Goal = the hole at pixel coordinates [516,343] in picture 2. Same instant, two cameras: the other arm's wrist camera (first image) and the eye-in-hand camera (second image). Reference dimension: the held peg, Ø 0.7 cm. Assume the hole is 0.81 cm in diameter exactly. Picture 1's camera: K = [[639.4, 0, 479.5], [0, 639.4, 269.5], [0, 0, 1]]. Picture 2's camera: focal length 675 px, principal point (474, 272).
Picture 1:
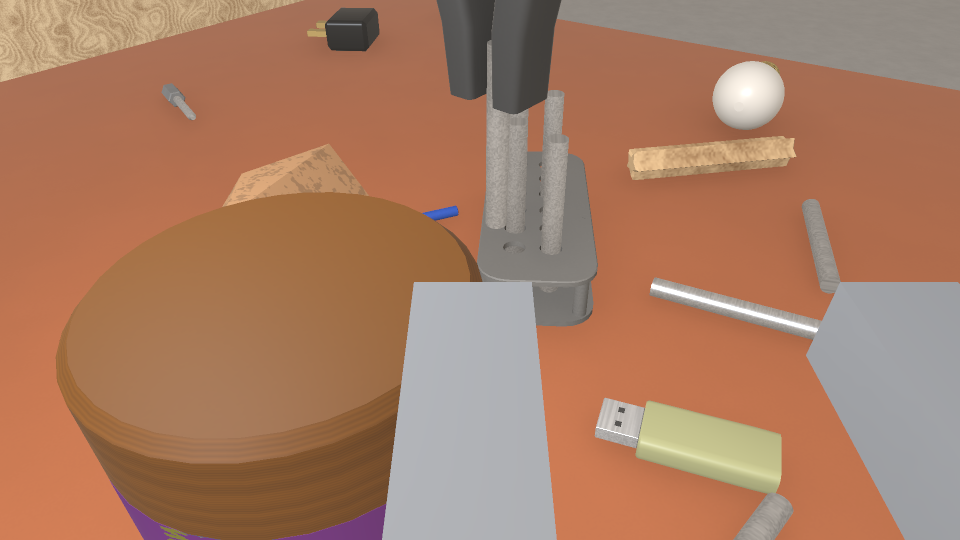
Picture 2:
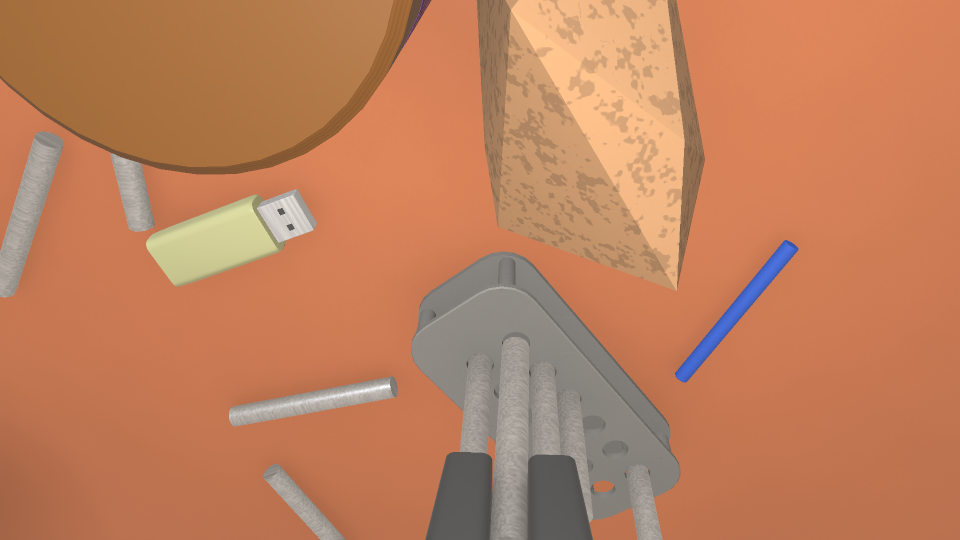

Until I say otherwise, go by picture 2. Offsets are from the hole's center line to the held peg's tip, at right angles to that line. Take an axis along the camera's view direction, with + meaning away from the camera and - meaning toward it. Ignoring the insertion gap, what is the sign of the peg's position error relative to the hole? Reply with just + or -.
-
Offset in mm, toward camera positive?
10.5 mm
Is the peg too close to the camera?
Yes.
